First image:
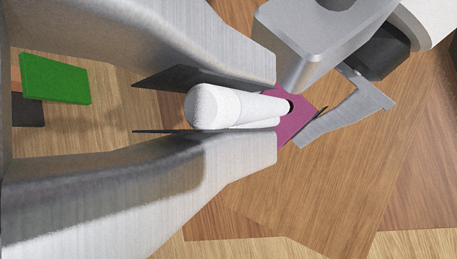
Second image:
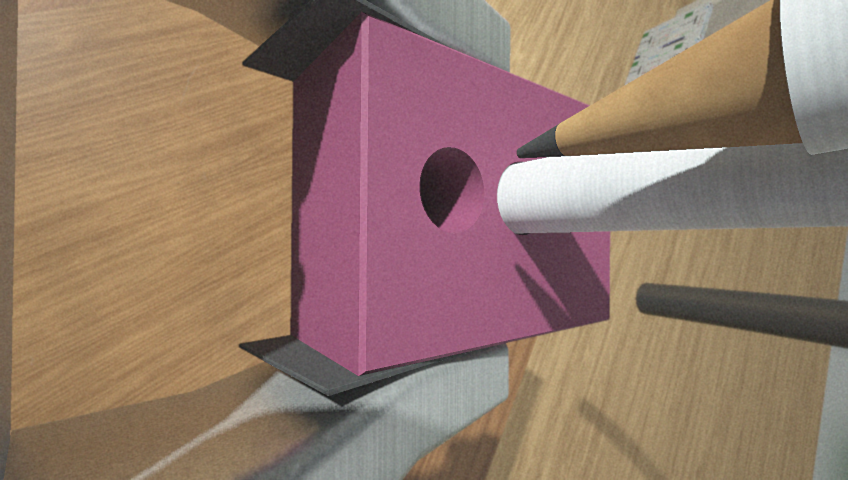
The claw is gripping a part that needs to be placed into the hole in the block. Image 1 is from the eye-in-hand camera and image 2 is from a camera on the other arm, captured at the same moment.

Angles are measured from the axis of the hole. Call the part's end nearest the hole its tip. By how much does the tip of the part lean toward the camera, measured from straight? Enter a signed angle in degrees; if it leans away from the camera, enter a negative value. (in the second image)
2°
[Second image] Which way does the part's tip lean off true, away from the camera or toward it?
Toward
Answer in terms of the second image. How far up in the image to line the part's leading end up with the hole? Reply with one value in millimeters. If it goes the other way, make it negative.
-2.5
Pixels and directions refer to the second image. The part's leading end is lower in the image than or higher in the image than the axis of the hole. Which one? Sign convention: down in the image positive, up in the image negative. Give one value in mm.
-2.5
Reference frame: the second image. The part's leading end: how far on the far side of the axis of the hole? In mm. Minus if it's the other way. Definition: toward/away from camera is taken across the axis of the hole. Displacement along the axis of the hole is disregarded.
-0.5
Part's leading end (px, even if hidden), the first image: [286, 107]
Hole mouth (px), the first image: [286, 106]
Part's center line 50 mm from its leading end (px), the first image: [266, 107]
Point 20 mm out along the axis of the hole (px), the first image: [279, 105]
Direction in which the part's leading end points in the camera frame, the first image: [0.42, -0.10, 0.90]
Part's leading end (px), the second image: [519, 153]
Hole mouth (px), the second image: [454, 190]
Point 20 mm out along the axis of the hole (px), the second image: [626, 162]
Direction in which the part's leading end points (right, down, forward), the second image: [-0.61, 0.07, 0.79]
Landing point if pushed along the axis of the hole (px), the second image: [447, 170]
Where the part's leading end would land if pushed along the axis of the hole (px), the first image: [289, 108]
